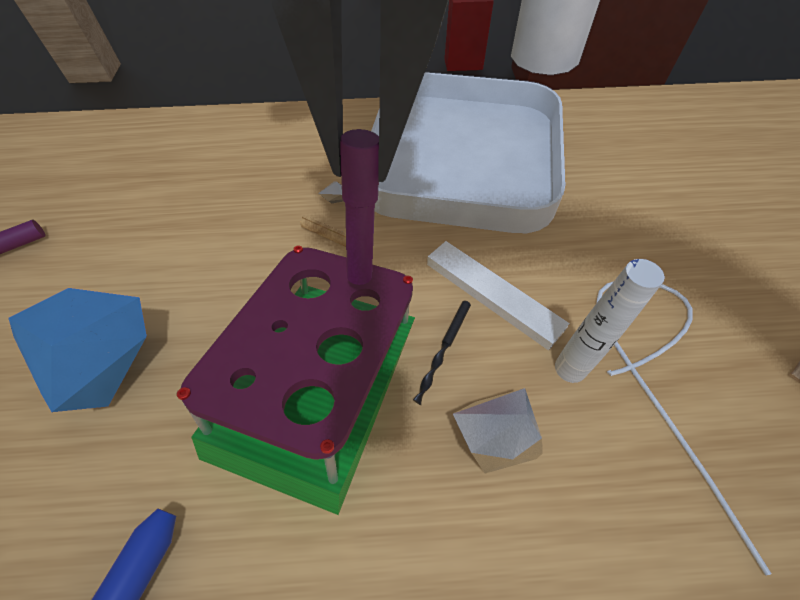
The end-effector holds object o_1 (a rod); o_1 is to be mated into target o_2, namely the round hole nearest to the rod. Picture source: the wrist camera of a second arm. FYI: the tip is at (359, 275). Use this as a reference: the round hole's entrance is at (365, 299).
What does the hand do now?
Move the rod 3.0 mm right and 8.0 mm closer to the camera. Then slide it straight in.
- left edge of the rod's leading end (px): (346, 275)
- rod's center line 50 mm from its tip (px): (360, 203)
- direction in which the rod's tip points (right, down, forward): [-0.07, 0.66, 0.75]
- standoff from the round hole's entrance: 11.8 mm
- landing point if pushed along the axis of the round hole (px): (359, 289)
